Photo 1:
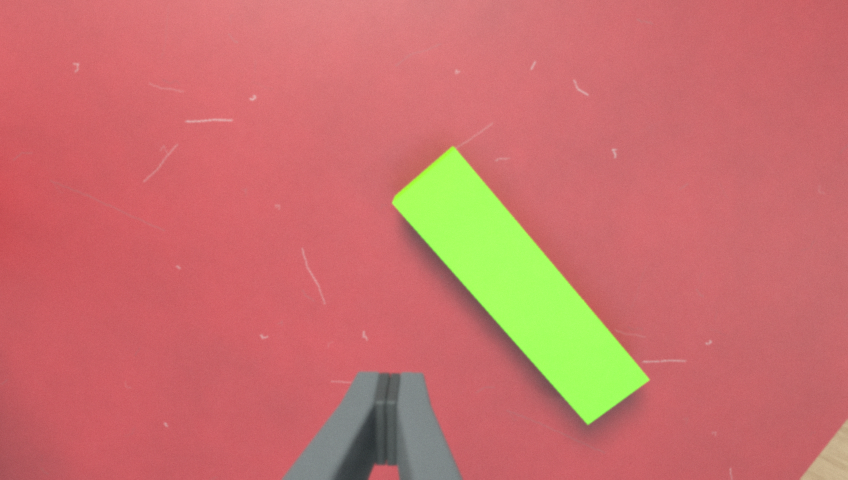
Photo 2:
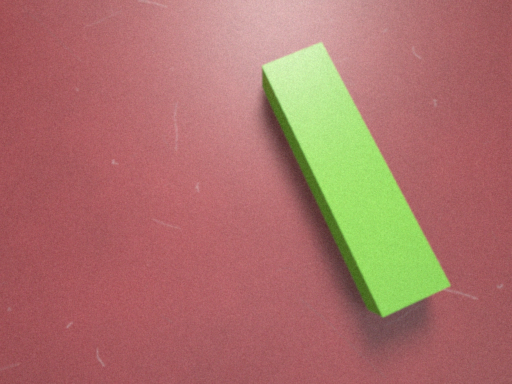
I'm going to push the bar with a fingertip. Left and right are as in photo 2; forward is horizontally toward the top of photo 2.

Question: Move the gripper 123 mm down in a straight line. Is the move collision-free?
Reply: Yes.
